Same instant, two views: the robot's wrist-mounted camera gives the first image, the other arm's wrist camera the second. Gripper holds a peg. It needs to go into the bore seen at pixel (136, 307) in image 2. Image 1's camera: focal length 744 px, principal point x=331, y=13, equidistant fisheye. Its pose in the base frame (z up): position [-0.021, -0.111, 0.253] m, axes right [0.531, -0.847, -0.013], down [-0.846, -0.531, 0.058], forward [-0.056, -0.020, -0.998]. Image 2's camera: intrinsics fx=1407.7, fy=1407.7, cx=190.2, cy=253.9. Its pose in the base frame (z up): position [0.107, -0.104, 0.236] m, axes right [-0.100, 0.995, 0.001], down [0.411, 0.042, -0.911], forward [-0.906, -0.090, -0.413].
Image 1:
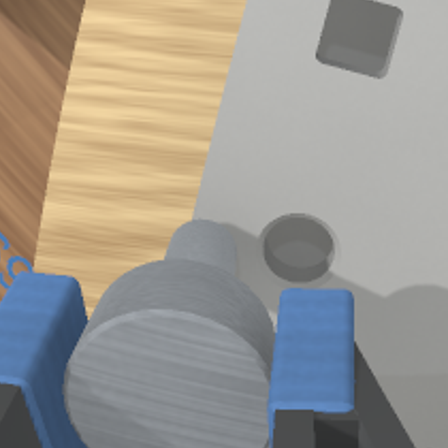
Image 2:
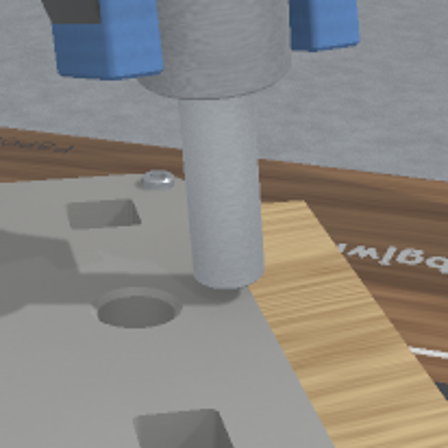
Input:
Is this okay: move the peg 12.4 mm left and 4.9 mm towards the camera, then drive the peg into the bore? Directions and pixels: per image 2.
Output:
Not yet. Swing the peg's tail end 5° right and 4° away from the camera, pivoting on its tip. Then make that move, and push it straight in.
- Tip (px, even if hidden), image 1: x=203, y=249
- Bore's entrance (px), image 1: x=298, y=253
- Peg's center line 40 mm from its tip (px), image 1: x=171, y=395
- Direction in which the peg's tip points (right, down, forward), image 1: [-0.09, -0.03, 1.00]
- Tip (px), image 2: x=229, y=274
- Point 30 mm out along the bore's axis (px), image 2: x=132, y=88
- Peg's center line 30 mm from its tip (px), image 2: x=213, y=64
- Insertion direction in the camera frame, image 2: [0.00, 0.91, 0.41]
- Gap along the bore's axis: 2.5 mm
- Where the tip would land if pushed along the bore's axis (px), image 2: x=229, y=290
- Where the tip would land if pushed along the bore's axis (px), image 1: x=206, y=243
